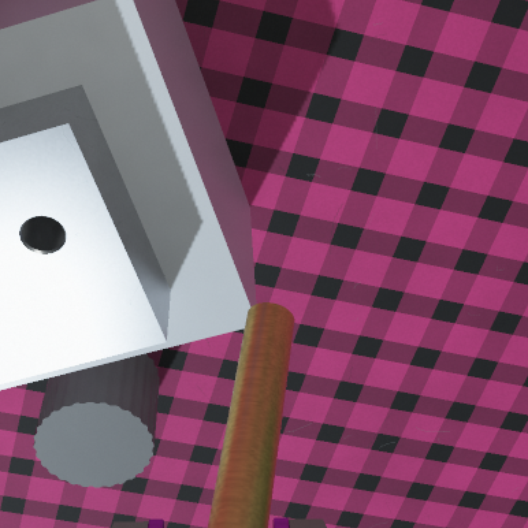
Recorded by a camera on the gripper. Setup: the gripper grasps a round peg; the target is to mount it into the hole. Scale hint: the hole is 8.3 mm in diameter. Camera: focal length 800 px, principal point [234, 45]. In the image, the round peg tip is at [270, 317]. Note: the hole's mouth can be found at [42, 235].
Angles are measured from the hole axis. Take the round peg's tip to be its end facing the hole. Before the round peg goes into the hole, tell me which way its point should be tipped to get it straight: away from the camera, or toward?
Away

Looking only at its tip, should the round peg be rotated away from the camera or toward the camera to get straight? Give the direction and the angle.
Away from the camera, 13°

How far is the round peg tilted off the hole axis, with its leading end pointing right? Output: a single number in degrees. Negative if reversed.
9

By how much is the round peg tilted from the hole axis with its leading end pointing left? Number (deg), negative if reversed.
-9

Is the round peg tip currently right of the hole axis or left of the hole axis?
Right

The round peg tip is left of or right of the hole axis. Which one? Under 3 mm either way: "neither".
Right

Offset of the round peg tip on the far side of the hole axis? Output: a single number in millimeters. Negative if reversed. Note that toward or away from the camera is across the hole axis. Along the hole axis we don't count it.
-15.0

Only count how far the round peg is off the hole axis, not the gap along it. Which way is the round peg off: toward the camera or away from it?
Toward the camera, 15.0 mm.

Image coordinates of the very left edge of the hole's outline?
[21, 232]

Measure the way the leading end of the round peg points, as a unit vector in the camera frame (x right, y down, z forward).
[0.17, -0.56, 0.81]

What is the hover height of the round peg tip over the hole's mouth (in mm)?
33.3 mm

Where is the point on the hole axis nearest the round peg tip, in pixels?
[0, 366]

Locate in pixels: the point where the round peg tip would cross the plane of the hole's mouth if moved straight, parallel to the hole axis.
[260, 194]
